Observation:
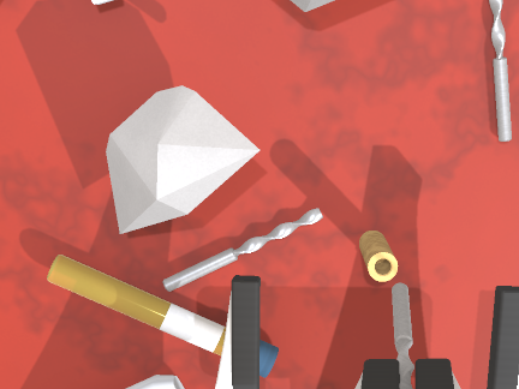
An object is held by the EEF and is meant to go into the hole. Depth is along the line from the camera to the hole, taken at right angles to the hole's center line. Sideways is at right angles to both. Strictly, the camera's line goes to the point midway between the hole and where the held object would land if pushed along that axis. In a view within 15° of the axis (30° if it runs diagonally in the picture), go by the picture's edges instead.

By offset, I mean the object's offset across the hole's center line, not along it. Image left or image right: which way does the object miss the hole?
Image right
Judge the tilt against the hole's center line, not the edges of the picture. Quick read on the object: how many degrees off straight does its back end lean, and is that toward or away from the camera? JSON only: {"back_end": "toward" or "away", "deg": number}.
{"back_end": "away", "deg": 11}
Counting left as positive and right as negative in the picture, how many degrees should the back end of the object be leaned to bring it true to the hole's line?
-11°
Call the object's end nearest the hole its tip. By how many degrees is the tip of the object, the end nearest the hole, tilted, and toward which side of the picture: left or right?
11° to the right
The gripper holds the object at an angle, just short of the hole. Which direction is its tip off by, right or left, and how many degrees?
Right, 11 degrees
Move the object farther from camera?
Yes
